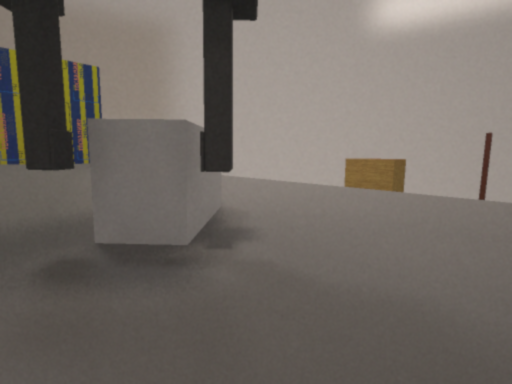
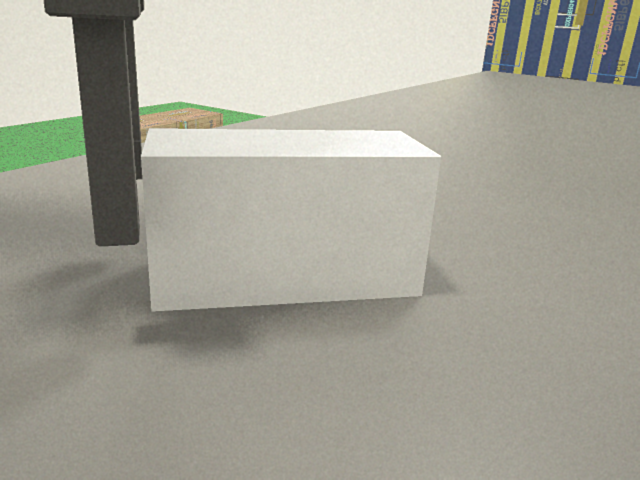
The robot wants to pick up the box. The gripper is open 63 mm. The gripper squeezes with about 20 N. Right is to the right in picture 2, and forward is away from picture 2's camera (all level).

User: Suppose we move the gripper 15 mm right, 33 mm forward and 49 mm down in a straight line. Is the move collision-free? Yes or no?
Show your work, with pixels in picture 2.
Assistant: Path of the gripper's tip: [123, 202] to [184, 278]
Height above the table: 38 mm to -11 mm
After 22 mm, a finger hits the box at [163, 221].
Answer: No
